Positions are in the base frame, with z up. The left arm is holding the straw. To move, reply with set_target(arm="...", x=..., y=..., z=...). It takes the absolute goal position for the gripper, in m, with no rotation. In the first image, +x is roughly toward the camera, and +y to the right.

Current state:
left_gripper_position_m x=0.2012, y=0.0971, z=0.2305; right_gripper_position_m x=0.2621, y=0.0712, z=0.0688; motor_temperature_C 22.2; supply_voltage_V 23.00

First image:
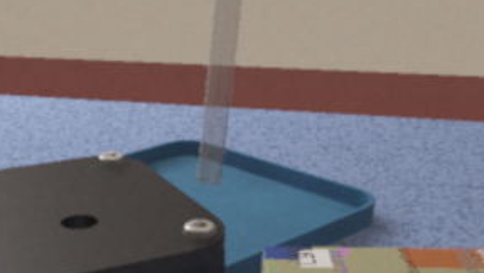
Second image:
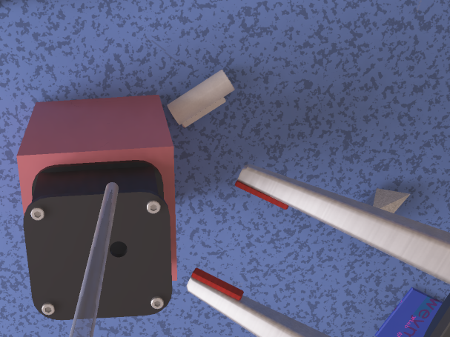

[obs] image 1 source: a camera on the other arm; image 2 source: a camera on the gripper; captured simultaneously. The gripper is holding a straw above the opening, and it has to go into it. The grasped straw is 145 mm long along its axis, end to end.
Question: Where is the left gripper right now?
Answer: x=0.2012, y=0.0971, z=0.2305
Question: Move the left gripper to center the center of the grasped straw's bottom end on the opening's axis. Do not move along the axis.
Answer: set_target(arm="left", x=0.2115, y=0.0754, z=0.2305)
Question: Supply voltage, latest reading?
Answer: 23.00 V
